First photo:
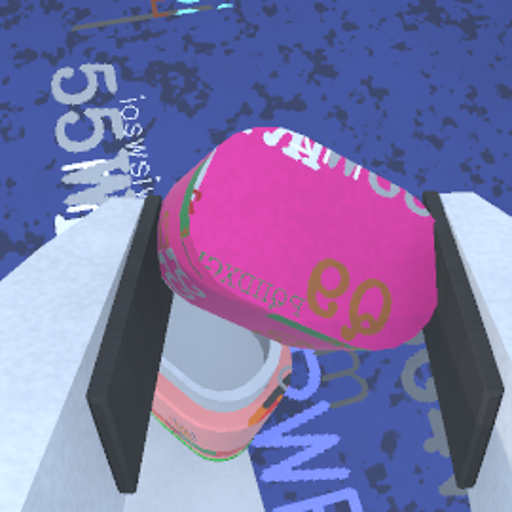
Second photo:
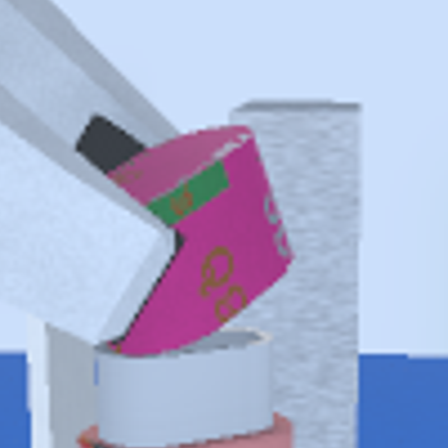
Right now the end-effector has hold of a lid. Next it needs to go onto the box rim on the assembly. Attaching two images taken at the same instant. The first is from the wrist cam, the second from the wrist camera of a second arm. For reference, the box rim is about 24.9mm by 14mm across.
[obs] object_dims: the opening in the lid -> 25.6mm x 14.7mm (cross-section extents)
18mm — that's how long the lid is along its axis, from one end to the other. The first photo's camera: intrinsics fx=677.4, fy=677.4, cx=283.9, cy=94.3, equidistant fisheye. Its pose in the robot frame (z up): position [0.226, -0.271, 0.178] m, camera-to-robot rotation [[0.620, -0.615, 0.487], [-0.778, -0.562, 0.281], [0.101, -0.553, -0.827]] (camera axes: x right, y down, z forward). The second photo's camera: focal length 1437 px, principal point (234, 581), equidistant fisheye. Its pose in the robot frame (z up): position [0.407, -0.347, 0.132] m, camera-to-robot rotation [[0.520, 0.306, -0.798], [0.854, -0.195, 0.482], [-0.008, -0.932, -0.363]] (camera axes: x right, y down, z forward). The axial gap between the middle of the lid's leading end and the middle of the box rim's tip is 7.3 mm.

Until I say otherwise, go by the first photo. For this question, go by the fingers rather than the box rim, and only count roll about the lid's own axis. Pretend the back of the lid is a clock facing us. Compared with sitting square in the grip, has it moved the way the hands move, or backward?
It has moved the way the hands move, 23°.
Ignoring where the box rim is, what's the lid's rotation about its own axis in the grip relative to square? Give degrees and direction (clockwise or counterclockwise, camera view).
23° clockwise
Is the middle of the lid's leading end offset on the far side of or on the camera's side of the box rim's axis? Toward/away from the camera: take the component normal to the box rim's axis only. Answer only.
far side
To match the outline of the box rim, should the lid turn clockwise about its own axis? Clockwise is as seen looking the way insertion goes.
yes
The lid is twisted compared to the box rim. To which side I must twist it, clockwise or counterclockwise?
Clockwise
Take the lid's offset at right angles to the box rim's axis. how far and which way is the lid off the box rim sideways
8.4 mm right
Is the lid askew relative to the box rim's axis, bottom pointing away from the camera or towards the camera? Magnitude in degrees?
away, 12 degrees
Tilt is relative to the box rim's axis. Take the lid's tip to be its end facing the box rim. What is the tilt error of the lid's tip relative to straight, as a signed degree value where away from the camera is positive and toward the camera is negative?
+12°
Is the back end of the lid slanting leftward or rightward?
It slants rightward.
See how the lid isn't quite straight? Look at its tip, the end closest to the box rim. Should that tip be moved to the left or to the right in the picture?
Right
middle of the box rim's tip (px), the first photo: (191, 318)
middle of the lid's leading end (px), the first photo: (263, 259)
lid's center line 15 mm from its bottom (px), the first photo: (314, 244)
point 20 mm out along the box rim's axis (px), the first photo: (186, 268)
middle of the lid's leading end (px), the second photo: (202, 300)
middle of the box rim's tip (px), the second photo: (185, 341)
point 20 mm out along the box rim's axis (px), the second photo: (182, 193)
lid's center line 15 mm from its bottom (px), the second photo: (163, 193)
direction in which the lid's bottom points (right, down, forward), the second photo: [0.31, 0.80, 0.52]
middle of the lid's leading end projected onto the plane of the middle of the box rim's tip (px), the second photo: (203, 357)
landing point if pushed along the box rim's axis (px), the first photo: (259, 278)
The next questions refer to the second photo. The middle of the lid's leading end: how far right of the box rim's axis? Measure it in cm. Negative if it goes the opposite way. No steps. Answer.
0.23
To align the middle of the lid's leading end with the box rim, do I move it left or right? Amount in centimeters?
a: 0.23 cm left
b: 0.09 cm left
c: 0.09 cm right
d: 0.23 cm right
a
